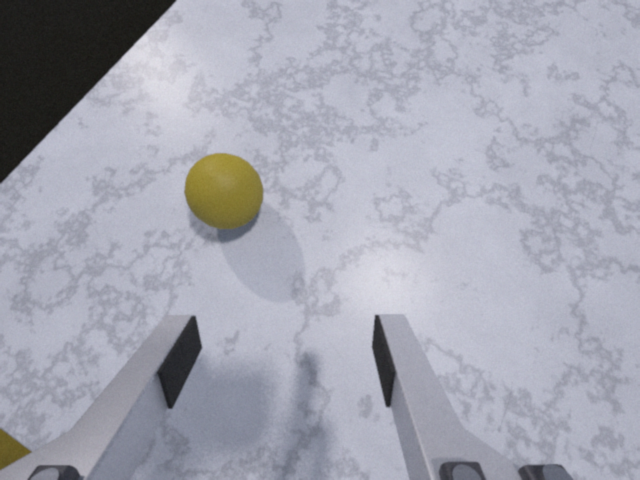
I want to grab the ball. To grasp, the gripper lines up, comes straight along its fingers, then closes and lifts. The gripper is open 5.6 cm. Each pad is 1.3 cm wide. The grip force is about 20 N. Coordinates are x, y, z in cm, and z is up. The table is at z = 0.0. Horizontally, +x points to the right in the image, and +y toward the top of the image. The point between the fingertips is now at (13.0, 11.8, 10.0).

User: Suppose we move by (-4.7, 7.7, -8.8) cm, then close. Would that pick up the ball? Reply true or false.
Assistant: true
